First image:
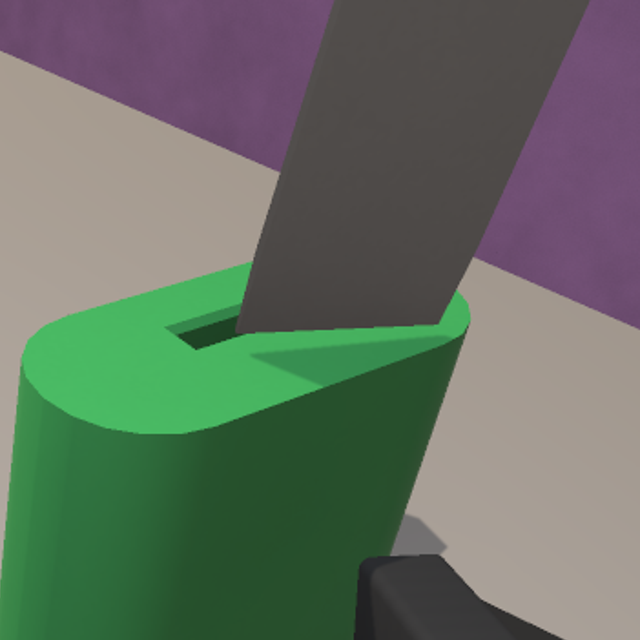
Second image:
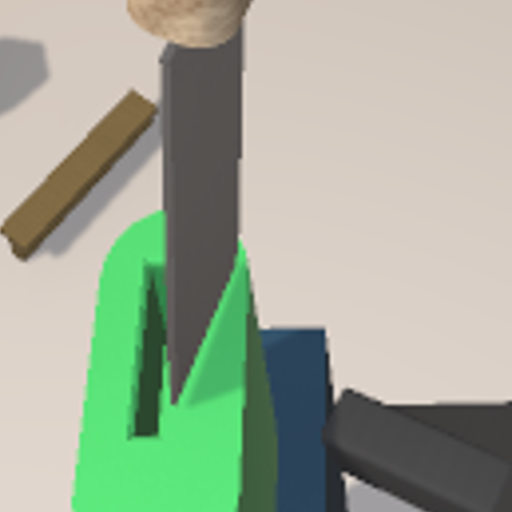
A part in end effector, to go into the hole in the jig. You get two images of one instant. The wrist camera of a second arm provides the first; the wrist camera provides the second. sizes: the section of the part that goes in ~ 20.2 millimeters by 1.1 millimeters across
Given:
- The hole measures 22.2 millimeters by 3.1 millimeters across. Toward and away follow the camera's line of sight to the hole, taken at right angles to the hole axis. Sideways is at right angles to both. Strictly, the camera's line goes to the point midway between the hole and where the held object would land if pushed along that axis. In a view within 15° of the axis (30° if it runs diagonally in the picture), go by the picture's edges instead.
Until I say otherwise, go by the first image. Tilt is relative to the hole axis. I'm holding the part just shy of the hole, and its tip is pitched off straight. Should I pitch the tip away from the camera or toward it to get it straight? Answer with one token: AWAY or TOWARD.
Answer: TOWARD
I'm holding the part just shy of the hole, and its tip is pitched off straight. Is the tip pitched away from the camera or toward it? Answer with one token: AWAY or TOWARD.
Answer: AWAY
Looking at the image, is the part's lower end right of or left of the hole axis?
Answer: Right
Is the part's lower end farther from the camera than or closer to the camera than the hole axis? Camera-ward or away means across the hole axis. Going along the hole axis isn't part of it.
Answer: Closer
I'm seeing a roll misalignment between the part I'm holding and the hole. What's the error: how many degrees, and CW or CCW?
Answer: 20° CW
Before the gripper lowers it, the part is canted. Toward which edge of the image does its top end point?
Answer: Right
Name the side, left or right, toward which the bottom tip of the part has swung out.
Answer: left
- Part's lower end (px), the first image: [337, 327]
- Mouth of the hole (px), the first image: [276, 307]
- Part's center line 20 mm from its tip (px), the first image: [416, 123]
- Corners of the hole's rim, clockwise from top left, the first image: [174, 328], [349, 274], [372, 288], [197, 344]
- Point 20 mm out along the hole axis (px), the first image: [324, 101]
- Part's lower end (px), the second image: [205, 332]
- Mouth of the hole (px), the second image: [153, 343]
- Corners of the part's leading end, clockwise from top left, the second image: [232, 263], [236, 264], [175, 406], [171, 404]
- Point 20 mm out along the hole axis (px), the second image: [132, 259]
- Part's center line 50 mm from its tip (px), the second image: [205, 99]
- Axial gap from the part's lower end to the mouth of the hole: 1.4 mm
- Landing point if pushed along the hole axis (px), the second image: [206, 337]
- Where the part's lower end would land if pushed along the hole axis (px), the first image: [334, 340]
